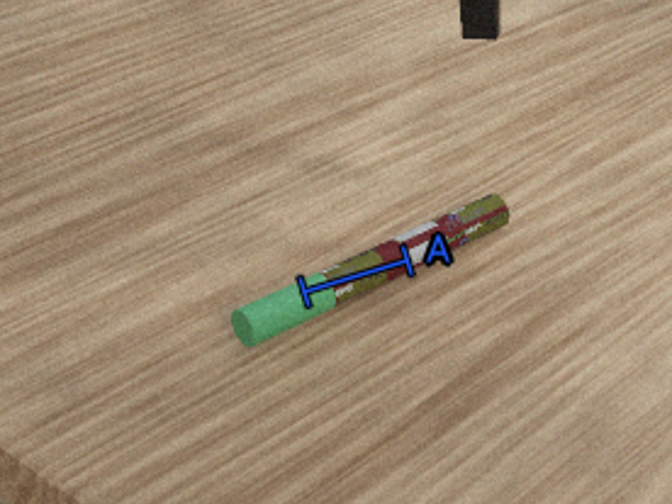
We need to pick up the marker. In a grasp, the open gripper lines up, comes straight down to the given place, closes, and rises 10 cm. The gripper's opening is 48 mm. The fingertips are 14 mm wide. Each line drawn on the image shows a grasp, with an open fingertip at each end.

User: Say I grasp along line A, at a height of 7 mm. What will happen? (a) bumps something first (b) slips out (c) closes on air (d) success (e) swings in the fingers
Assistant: a
